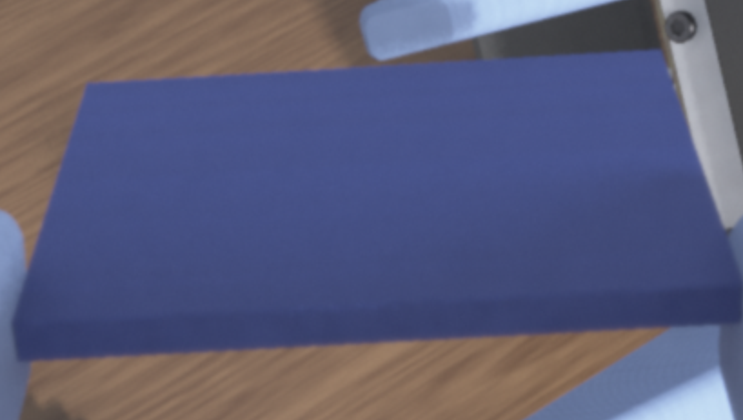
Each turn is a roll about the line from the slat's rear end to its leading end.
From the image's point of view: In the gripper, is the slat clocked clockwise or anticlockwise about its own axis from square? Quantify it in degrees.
4 deg anticlockwise

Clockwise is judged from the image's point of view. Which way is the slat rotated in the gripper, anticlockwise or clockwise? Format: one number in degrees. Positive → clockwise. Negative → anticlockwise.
-4

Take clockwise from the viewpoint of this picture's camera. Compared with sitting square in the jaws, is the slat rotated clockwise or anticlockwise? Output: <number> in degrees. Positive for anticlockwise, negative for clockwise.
4

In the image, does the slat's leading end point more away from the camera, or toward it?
away

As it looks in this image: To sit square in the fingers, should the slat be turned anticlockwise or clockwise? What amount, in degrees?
4 deg clockwise
